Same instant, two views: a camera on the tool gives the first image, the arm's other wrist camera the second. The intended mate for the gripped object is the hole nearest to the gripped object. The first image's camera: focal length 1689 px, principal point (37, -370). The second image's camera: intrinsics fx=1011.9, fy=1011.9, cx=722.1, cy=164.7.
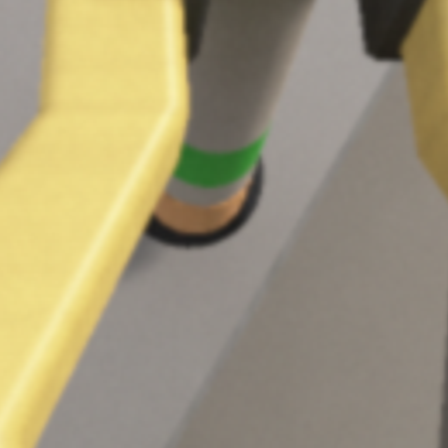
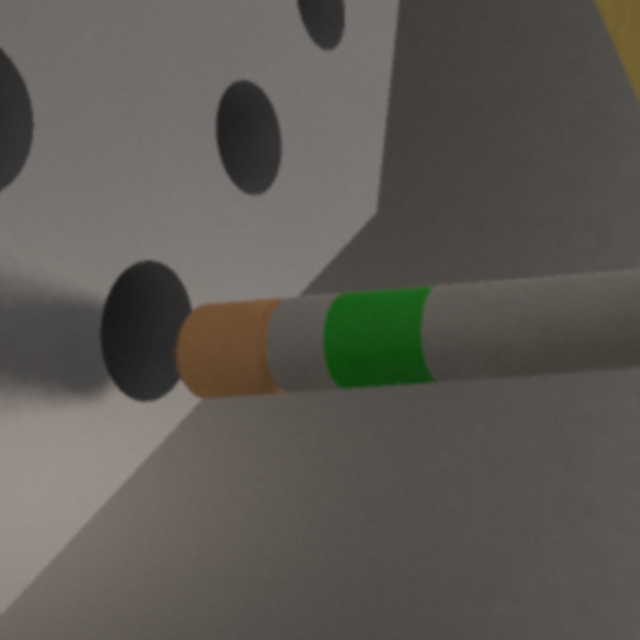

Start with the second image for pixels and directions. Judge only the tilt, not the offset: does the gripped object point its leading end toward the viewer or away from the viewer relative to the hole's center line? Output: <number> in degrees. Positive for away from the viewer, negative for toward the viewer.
0

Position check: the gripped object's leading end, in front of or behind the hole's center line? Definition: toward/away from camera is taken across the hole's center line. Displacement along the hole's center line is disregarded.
In front

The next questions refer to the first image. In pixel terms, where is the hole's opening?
(186, 169)

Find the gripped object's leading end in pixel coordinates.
(192, 181)

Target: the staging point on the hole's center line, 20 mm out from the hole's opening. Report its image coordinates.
(203, 102)

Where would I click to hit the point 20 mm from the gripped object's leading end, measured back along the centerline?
(210, 113)

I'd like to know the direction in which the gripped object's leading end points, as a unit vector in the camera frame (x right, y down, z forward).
[0.00, 0.55, 0.83]

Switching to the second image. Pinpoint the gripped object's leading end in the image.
(198, 351)

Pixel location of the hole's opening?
(150, 330)

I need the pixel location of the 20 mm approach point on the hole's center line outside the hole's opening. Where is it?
(336, 316)

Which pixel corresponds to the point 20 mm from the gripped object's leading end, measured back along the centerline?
(389, 337)

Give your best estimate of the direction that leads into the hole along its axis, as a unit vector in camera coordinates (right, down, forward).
[-0.99, 0.09, 0.10]

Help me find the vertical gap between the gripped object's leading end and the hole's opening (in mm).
6.1

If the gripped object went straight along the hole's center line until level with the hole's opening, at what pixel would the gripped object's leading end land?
(141, 355)

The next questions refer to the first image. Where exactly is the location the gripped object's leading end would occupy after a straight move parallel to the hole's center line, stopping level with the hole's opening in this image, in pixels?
(187, 200)

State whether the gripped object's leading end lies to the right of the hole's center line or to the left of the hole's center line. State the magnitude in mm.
0.8 mm right

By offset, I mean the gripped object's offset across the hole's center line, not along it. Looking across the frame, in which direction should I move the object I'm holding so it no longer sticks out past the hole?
To the left.
